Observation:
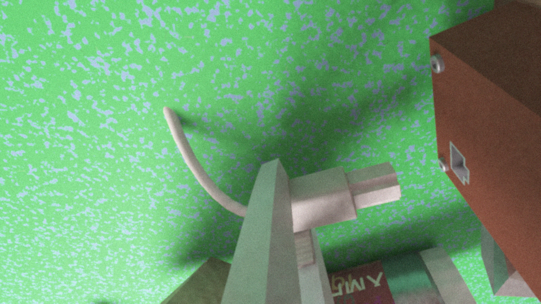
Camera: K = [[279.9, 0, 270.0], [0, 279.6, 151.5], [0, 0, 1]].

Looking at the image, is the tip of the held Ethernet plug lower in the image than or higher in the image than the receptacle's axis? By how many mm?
0.8 mm higher
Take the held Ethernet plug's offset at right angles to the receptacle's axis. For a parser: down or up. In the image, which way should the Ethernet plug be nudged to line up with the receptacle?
down
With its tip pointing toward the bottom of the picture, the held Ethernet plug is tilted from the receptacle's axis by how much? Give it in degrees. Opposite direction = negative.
4
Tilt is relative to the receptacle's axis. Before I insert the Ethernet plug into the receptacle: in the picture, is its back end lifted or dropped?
Lifted
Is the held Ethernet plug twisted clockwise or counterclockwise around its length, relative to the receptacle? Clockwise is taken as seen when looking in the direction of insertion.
Counterclockwise
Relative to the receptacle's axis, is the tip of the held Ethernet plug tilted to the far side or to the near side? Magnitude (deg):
4° to the far side
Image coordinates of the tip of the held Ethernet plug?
[394, 180]
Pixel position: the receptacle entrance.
[457, 163]
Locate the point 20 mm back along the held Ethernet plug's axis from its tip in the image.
[335, 194]
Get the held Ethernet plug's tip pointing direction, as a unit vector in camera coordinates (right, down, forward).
[0.94, -0.27, -0.19]
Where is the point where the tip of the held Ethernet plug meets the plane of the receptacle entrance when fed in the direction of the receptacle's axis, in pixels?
[457, 160]
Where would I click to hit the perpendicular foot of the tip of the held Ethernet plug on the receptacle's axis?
[395, 182]
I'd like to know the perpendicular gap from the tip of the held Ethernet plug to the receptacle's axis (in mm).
1.4
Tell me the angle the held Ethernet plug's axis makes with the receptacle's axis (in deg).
5
